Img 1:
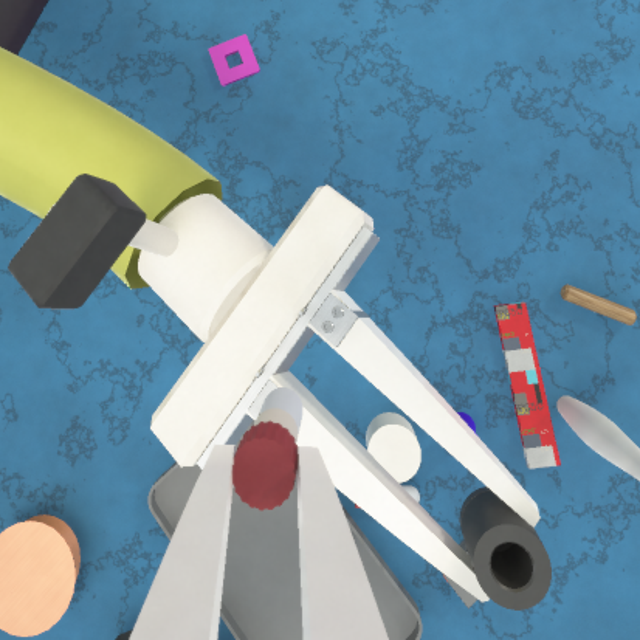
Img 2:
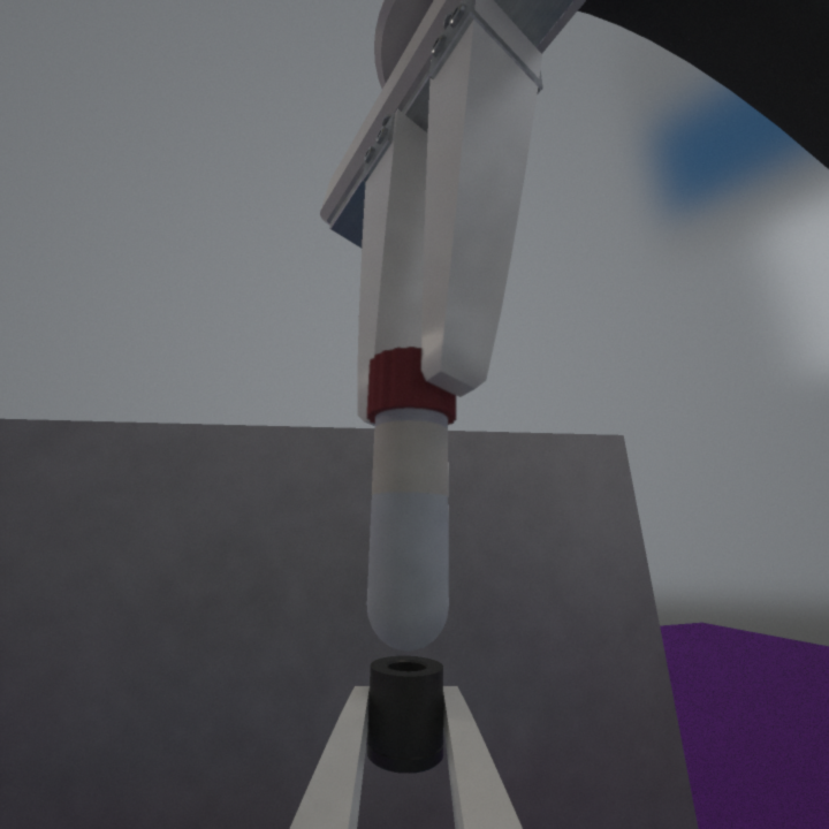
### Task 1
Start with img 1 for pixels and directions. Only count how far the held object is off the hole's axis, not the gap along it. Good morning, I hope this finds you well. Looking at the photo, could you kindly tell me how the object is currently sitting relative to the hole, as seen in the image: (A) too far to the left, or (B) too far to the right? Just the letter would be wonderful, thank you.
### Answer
A
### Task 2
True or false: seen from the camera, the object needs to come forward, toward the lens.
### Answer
False
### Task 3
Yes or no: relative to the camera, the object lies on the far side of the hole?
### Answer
No
